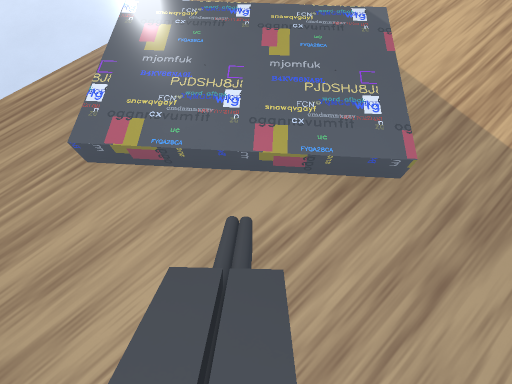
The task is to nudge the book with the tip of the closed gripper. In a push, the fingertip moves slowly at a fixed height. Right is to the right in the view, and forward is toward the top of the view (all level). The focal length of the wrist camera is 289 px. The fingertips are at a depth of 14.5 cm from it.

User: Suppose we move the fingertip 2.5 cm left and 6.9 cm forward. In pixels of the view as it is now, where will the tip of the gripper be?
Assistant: (201, 124)

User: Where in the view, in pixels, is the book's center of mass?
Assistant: (248, 78)

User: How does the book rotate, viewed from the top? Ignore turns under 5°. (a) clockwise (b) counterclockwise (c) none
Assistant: a

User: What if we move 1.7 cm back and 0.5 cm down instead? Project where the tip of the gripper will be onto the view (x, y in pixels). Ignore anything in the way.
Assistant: (239, 272)
